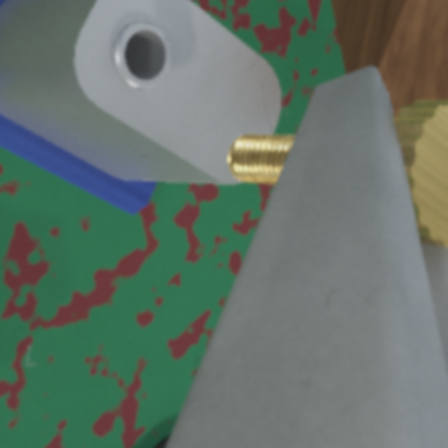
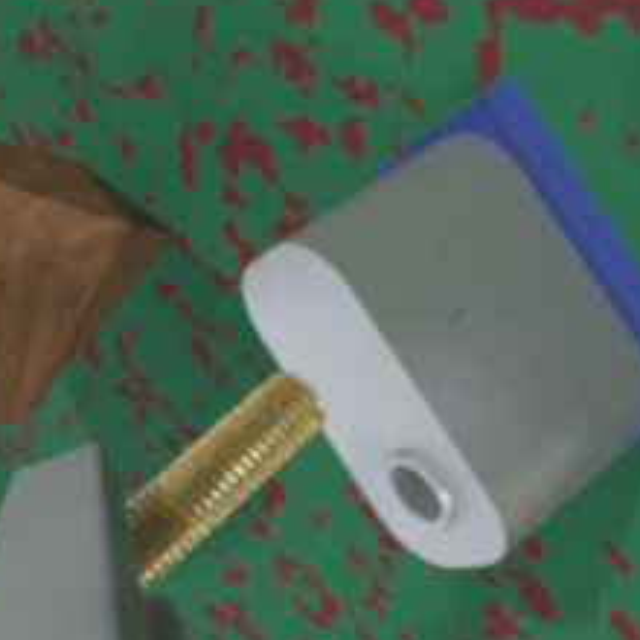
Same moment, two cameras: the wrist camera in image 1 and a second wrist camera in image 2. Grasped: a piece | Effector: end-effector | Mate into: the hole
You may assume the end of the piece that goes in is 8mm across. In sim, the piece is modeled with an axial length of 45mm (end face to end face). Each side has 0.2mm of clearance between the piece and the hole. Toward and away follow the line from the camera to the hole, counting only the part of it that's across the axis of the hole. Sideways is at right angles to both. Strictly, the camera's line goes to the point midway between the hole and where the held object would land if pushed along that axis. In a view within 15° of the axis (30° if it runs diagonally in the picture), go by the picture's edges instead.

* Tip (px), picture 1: (245, 157)
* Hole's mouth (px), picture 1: (145, 54)
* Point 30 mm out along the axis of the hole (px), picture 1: (277, 43)
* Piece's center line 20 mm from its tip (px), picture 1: (327, 163)
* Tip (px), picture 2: (300, 398)
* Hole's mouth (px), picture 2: (415, 493)
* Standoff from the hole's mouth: 11 mm
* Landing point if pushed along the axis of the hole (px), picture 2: (369, 348)
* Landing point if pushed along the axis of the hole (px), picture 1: (200, 156)
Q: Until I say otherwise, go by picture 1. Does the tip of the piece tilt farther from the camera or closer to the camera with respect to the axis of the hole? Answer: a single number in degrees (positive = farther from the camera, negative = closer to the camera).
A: 6
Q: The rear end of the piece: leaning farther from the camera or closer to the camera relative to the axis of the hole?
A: Closer
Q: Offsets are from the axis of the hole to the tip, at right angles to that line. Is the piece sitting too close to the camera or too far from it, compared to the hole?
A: Too far
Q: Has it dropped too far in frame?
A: Yes
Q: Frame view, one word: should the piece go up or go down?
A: up
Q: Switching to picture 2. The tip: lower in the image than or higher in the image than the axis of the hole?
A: Higher
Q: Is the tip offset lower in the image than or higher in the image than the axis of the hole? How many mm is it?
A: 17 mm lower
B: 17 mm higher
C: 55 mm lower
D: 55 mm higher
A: B
